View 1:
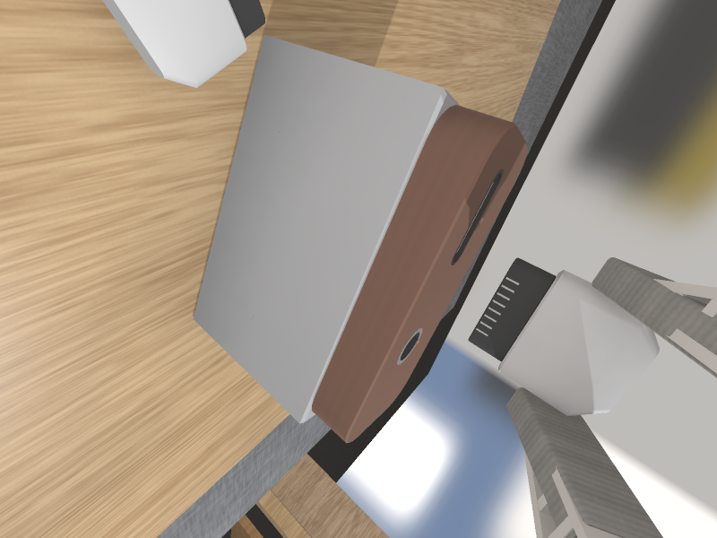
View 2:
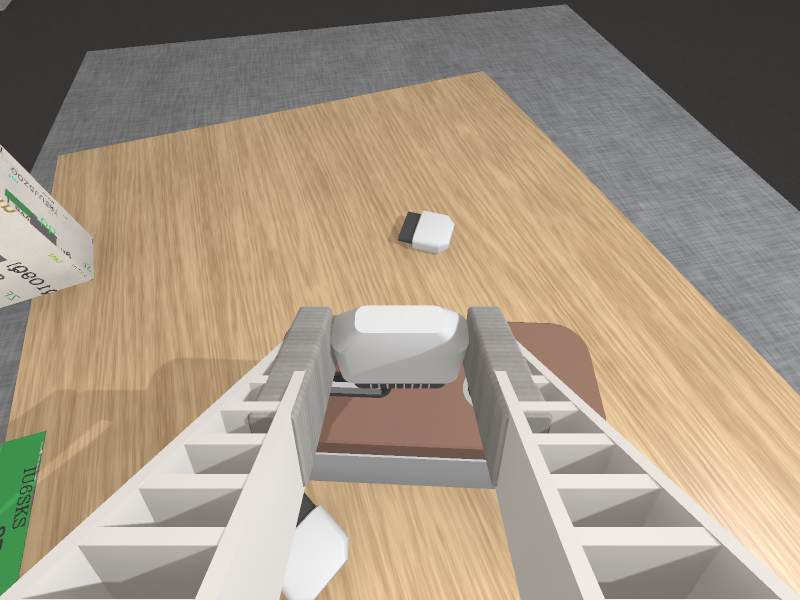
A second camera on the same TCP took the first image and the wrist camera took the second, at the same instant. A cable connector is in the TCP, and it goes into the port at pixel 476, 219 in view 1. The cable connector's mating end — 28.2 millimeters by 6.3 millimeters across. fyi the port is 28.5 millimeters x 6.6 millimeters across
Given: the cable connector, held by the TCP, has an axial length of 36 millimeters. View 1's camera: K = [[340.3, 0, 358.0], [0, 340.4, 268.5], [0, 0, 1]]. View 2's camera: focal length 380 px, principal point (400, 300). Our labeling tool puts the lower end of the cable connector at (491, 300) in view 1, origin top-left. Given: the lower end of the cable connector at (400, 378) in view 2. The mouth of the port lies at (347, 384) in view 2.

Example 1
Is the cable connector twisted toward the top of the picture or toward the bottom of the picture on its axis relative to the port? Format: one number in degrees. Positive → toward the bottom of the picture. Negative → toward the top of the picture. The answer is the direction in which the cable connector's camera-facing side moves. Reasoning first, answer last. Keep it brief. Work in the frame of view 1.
Across its leading end, its midline runs from (469, 339) to (516, 257)
Matched to the port, that would run from (468, 339) to (516, 257)
So it's rolled about 2° toward the bottom of the picture
=> 2

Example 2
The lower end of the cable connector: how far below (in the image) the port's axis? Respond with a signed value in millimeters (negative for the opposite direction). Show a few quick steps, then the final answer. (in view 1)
Leading end at (491, 300), port at (476, 219)
Gap along the axis ≈ 15.2 mm
Pushed straight in, it lands at (445, 274)
Its miss has a component of 63.1 px toward the bottom of the picture
Scale that way ≈ 3.42 px/mm
Offset = 63.1 / 3.42 = 18.5 mm
=> 18.5

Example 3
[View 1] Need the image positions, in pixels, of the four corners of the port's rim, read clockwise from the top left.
(498, 172), (502, 175), (457, 260), (451, 262)

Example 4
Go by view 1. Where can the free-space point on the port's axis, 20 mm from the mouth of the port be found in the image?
(544, 251)

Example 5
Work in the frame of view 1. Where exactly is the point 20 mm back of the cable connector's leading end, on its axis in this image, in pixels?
(563, 341)

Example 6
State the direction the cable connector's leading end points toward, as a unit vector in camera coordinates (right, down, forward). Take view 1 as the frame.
[-0.76, -0.48, 0.43]

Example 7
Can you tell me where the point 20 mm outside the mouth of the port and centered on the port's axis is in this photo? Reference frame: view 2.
(339, 359)

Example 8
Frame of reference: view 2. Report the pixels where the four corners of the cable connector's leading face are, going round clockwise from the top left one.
(354, 368), (445, 368), (446, 388), (353, 388)

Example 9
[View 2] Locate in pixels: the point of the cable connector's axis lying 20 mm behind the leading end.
(400, 349)

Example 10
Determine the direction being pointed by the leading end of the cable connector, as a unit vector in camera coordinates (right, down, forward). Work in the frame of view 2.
[0.00, 0.55, 0.84]

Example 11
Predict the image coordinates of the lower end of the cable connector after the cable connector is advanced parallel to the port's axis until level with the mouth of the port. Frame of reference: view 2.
(400, 395)

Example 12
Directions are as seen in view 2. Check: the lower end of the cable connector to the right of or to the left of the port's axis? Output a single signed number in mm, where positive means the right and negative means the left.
16.9

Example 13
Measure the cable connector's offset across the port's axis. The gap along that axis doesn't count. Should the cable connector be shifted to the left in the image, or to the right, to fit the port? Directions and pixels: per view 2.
It should be shifted to the left.
